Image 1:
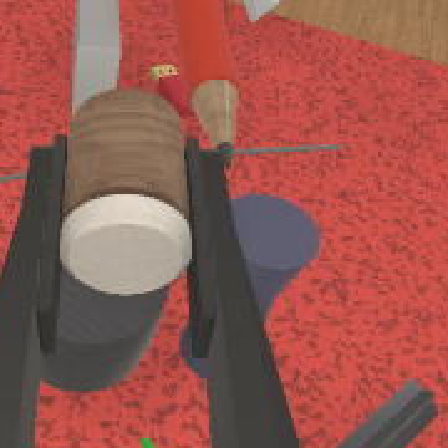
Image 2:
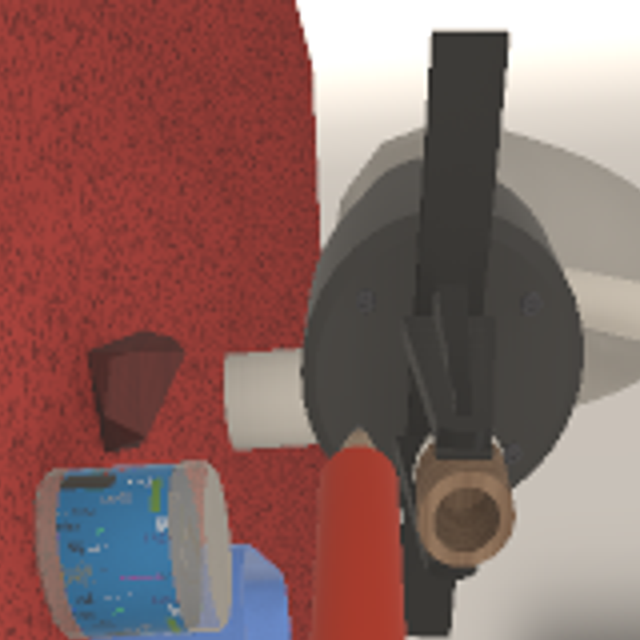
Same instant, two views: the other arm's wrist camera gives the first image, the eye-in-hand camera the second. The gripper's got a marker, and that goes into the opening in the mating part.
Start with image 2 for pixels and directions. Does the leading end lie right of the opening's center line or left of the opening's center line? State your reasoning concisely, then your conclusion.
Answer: Leading end at (358,428), opening at (466,520)
Gap along the axis ≈ 14.6 mm
Pushed straight in, it lands at (359,399)
Its miss has a component of 98.4 px left
Scale that way ≈ 5.39 px/mm
Offset = 98.4 / 5.39 = 18.3 mm
Answer: left
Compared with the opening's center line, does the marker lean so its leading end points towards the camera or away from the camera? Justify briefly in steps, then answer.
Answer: Leading end at (358,428)
50 mm back along its center line: (358,574)
If it were straight, that would be at (355,559)
The difference has a component of 16.2 px away from the camera
At about 6.87 px/mm, that's 16.2 / 6.87 = 2.4 mm
Its tail end leans asin(2.4 / 50) = 3° that way, so its leading end points towards the camera
Answer: towards
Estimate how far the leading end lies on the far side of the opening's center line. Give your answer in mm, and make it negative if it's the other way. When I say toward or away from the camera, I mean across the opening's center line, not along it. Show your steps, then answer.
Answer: Image 2: leading end at (358,428), opening at (466,520)
Image 1: leading end at (228,166), opening at (125,132)
Let g be the gap along the axis, d the offset away from image 2's camera, and s the offset to the right in image 2
s ≈ -18.2 mm
In image 2 it looks -18.1 mm out along the axis: 0.4 g + 0.91 d + 0.09 s = -18.1
In image 1 it looks -6.9 mm out along the axis: 0.66 g + 0.13 d + 0.74 s = -6.9
Solving: g = 14.8 mm, d = -24.6 mm
Answer: -24.6
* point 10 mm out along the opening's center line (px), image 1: (125,94)
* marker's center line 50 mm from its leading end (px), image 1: (199,26)
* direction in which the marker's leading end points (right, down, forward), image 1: [0.02, 0.74, -0.67]
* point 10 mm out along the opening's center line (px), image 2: (469,543)
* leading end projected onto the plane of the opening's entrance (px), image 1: (236,220)
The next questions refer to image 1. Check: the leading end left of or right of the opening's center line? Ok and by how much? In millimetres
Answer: right, 18.1 mm
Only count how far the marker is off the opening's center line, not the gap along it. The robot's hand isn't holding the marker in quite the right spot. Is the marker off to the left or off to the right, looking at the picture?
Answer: It's off to the right.
